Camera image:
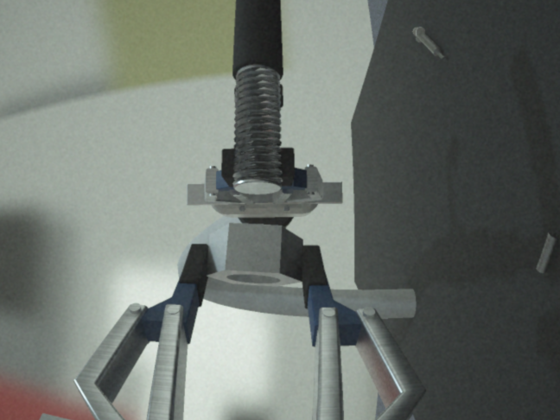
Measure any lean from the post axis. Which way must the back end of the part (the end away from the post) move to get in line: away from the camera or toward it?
Away from the camera
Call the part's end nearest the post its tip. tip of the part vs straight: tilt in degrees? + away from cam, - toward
+8°
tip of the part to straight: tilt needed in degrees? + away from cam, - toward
-8°
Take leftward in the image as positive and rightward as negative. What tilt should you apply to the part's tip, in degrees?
4°
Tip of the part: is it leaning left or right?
Right.
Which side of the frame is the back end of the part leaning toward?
Left
